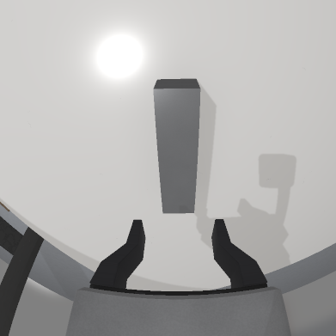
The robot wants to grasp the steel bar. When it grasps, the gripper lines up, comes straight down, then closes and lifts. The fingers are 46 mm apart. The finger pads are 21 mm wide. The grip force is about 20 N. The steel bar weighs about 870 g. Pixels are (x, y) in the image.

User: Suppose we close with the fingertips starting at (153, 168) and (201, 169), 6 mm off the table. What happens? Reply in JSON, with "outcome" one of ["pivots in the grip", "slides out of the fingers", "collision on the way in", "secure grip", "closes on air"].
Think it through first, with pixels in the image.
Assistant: Way in: clear.
The fingers overlap it by 24 mm from their tips.
Width at the pads: 31 mm
Once gripped, the pads press on it head-on.
Weight: about 870 g
Center of mass: (177, 153), 23 mm horizontally from the middle of where it's gripped
The pads can hold that.
Answer: {"outcome": "secure grip"}
